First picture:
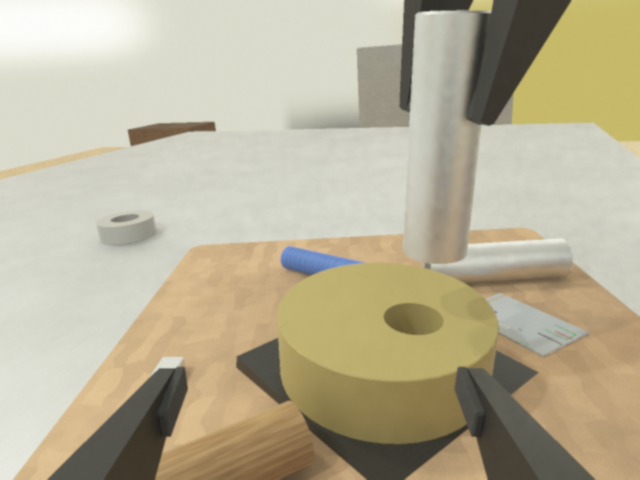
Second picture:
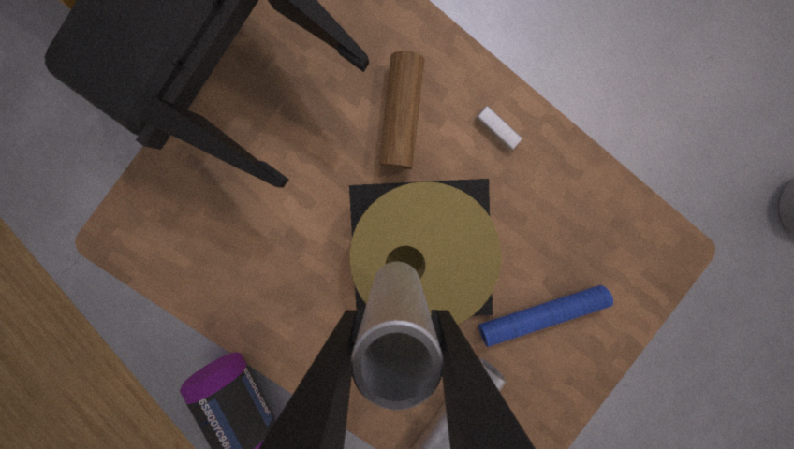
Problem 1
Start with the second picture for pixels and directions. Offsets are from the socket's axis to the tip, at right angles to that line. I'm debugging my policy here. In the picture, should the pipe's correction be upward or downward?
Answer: Upward
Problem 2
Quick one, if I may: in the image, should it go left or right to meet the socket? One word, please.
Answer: right
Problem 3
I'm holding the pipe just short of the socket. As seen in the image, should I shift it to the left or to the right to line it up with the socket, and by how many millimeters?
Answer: To the right, 5.3 mm
